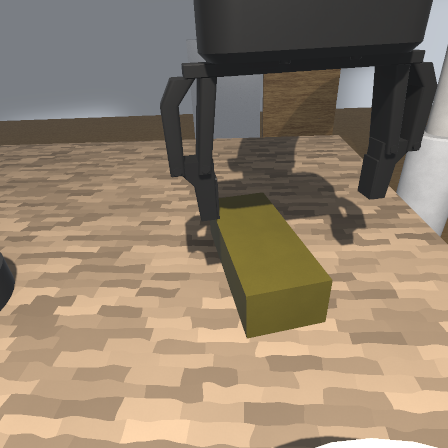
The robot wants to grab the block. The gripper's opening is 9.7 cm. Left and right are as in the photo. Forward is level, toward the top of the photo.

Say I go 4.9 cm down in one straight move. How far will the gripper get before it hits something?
All the way
